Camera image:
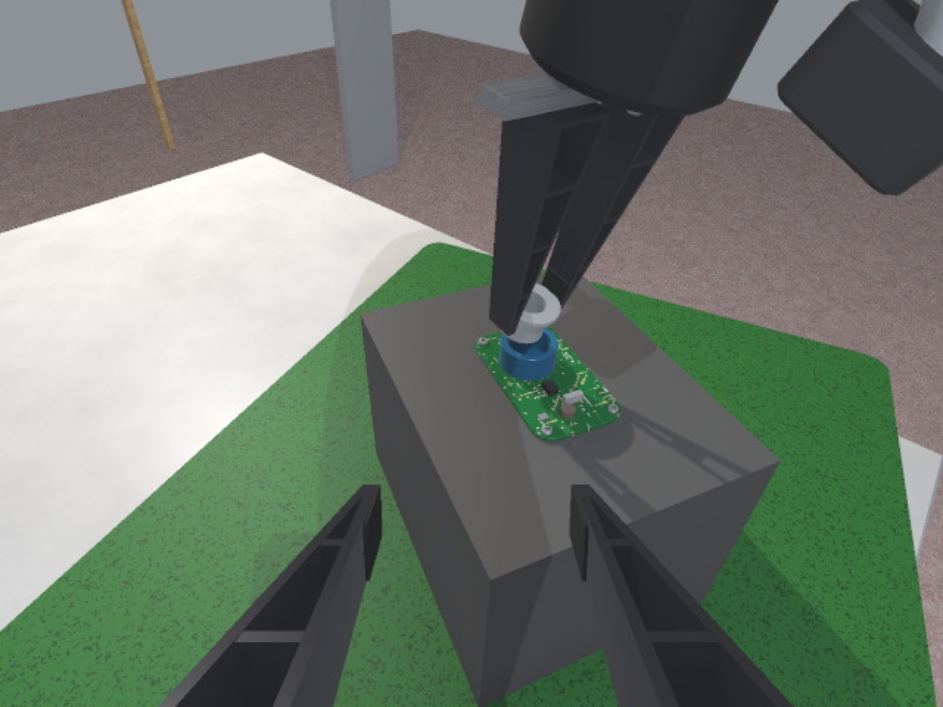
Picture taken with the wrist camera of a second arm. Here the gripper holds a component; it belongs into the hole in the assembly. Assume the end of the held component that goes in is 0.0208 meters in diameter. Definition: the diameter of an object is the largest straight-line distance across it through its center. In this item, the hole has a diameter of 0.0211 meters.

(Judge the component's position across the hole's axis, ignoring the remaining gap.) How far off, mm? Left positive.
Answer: 4.8 mm

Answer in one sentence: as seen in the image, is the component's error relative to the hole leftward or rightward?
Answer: Its error is leftward.

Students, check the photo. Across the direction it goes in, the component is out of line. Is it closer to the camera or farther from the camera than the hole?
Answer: Closer

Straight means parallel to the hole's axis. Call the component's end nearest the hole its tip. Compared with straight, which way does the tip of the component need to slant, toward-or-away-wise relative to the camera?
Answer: Toward the camera

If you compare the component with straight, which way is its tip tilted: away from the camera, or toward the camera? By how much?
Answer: Away from the camera, 6 degrees

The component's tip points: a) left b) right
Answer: a
